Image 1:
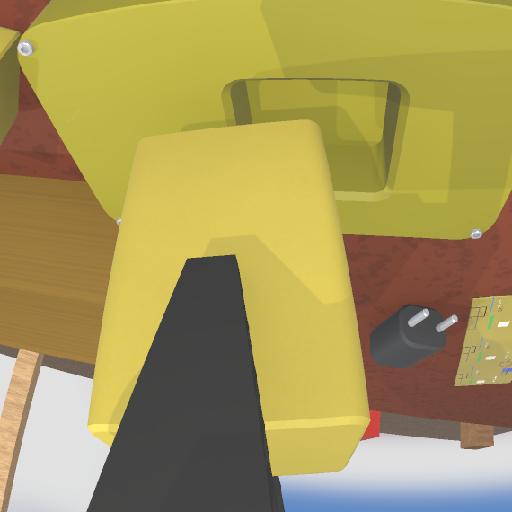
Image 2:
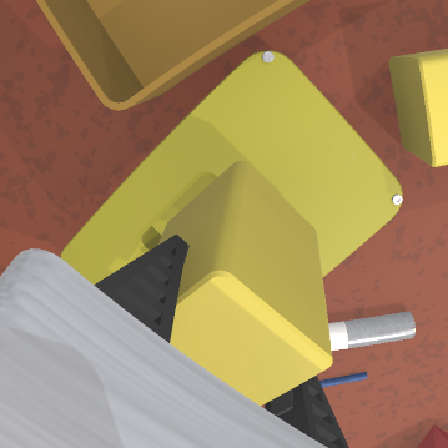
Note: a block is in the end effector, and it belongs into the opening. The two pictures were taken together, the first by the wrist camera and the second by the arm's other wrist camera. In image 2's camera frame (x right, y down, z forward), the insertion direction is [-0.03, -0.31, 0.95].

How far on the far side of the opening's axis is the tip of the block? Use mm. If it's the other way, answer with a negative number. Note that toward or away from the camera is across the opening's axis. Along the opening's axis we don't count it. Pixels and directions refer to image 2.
-15.2

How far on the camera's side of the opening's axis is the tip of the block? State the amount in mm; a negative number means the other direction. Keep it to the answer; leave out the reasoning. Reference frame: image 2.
15.2

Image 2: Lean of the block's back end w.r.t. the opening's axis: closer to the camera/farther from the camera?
farther

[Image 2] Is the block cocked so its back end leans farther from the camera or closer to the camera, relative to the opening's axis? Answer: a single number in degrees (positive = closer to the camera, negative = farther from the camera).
-10
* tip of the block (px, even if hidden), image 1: (237, 190)
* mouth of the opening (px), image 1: (316, 146)
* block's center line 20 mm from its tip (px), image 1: (237, 253)
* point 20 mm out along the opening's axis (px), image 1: (314, 204)
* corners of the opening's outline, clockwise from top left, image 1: (226, 86), (403, 87), (385, 198), (248, 194)
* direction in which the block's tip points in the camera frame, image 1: [0.00, -0.82, 0.58]
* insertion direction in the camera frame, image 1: [0.13, -0.87, 0.48]
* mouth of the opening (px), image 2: (206, 243)
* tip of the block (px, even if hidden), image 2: (240, 230)
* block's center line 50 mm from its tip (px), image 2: (228, 320)
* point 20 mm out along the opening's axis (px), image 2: (201, 263)
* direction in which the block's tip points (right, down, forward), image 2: [0.01, -0.46, 0.89]
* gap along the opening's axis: 17.2 mm
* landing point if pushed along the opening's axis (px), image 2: (242, 214)
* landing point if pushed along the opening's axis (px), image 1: (244, 142)
